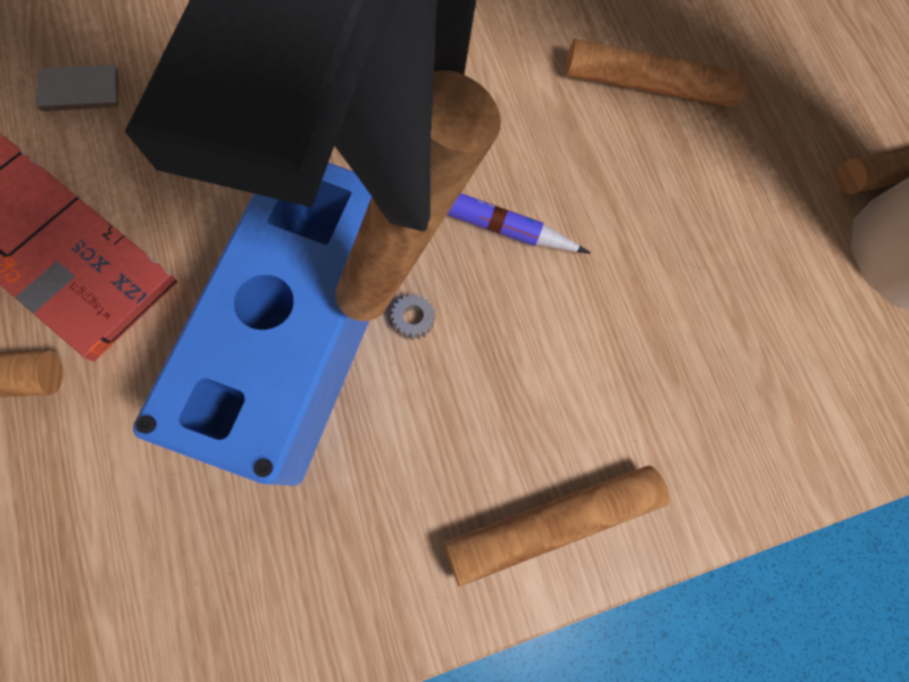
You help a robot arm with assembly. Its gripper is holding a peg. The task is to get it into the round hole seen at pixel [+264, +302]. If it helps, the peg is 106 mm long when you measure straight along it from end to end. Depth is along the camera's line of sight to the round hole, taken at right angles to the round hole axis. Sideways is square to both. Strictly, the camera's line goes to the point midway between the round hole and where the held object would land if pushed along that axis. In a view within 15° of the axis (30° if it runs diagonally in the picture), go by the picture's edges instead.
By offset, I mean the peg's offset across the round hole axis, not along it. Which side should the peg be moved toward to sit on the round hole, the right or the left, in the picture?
left

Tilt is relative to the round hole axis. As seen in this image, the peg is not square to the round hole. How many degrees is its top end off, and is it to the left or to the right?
13 degrees, to the right

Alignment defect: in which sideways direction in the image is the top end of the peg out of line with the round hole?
Right
